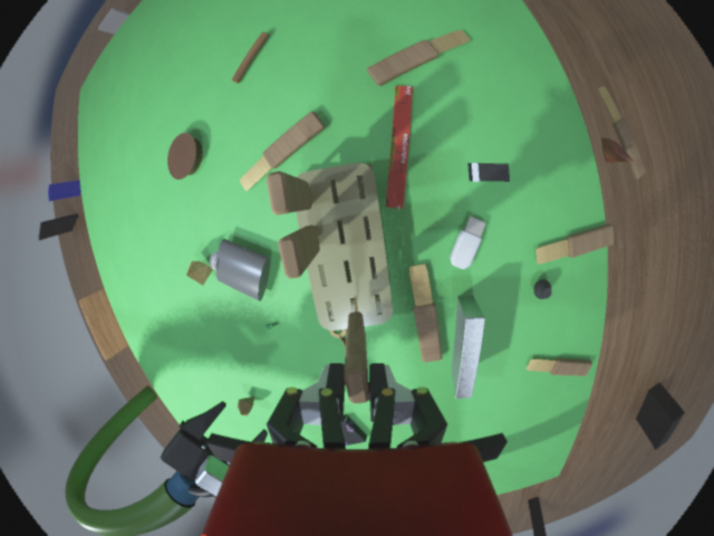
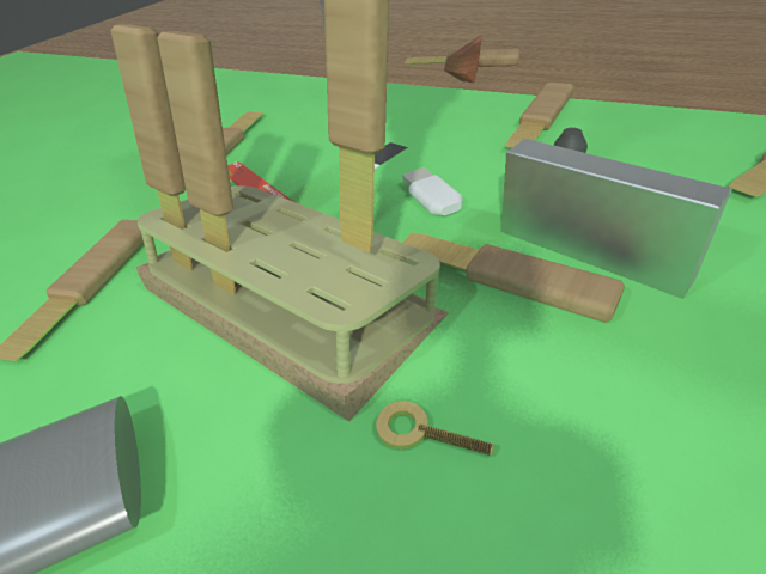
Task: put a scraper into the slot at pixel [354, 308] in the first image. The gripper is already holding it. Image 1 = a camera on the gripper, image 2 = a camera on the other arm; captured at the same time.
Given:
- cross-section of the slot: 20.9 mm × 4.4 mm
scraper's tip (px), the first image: [357, 302]
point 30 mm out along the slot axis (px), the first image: [353, 322]
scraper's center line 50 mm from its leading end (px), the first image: [357, 329]
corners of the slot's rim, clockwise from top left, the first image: [350, 298], [354, 297], [358, 317], [353, 318]
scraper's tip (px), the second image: [356, 247]
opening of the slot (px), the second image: [365, 275]
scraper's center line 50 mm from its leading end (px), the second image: [356, 128]
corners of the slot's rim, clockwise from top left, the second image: [343, 269], [350, 265], [387, 282], [381, 286]
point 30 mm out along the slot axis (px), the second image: [366, 210]
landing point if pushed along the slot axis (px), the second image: [356, 265]
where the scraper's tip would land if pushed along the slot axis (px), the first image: [357, 299]
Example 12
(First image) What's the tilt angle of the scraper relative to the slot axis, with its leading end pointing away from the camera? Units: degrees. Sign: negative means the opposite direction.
0
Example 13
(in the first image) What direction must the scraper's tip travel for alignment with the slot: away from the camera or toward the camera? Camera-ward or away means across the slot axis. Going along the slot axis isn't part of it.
away
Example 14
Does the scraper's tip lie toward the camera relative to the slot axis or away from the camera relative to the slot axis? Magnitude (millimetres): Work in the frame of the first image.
toward, 9.2 mm
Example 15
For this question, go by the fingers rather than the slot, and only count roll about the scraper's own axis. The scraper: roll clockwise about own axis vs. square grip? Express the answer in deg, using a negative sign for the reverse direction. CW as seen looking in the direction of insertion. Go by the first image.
-8
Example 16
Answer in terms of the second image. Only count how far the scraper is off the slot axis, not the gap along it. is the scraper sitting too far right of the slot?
no
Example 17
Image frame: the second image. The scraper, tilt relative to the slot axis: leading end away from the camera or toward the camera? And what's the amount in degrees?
0 deg
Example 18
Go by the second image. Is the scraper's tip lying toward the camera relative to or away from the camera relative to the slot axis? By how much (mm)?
away, 8.7 mm
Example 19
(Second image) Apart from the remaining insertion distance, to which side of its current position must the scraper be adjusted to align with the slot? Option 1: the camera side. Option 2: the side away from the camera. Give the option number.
1
